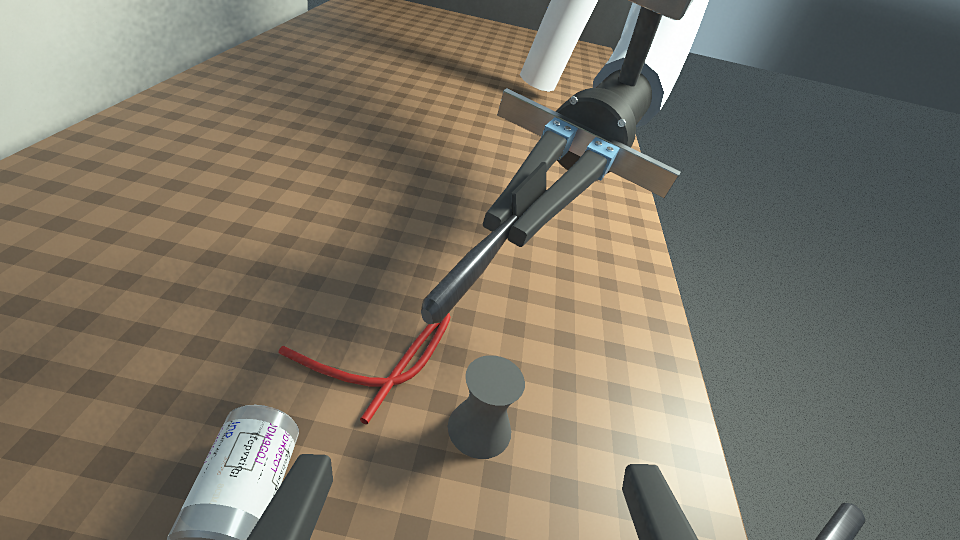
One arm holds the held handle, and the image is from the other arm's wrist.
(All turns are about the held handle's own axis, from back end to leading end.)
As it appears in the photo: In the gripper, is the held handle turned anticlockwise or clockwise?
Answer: Anticlockwise

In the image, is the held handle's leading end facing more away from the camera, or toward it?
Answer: Toward

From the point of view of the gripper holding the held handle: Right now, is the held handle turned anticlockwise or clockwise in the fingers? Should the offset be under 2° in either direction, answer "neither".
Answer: Clockwise
